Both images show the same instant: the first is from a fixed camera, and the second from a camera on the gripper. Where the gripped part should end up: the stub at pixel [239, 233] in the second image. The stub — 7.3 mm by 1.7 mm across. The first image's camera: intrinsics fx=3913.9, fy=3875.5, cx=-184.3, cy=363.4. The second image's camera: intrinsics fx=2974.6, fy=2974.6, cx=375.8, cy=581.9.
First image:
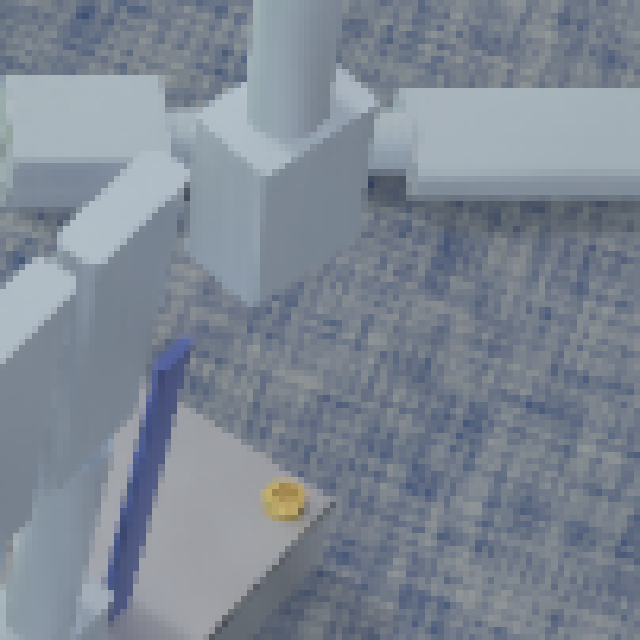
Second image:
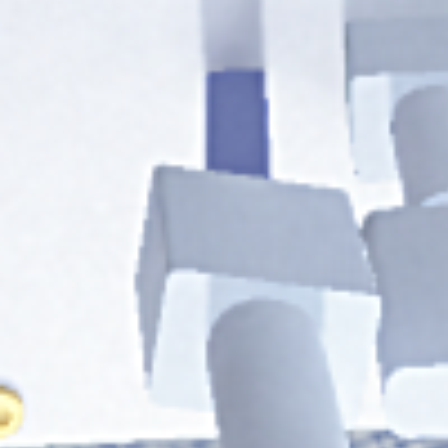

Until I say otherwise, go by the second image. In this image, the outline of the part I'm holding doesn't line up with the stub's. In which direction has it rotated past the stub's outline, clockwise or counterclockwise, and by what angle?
Clockwise, 13°.

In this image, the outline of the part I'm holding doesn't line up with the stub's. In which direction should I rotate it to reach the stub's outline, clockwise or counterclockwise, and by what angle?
Counterclockwise, 13°.

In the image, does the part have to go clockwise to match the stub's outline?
No.

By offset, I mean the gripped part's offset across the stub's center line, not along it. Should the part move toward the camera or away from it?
away

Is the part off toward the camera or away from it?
toward

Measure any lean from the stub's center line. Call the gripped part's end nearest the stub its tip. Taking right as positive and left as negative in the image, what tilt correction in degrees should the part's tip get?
4°

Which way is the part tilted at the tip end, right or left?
Left

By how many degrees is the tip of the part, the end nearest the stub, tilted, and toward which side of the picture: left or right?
4° to the left

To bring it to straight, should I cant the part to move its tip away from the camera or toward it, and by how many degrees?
Tip away from the camera, 4°

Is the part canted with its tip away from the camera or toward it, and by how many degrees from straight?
Tip toward the camera, 4°

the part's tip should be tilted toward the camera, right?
no
